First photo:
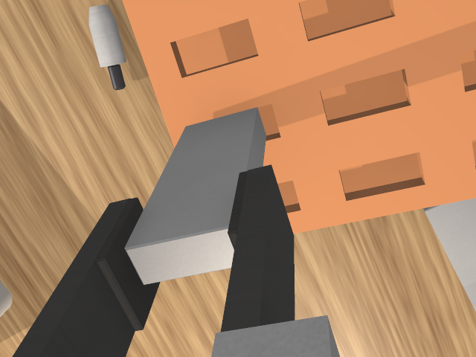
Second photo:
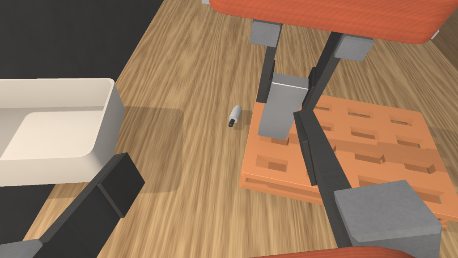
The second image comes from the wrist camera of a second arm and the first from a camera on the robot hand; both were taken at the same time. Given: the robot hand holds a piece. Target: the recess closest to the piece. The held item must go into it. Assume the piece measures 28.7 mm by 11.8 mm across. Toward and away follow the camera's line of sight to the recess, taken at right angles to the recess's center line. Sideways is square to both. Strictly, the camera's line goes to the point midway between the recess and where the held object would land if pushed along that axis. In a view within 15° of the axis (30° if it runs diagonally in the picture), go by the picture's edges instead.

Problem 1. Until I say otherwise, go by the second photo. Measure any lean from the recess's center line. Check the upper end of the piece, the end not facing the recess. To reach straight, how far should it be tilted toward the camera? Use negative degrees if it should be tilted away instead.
-7°
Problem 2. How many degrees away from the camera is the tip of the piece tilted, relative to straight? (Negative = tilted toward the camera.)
7°
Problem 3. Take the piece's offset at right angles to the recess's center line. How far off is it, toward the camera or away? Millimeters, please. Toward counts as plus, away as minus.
-1.7 mm
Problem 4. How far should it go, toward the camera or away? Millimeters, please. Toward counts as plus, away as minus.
+1.7 mm
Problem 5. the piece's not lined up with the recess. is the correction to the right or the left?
to the right
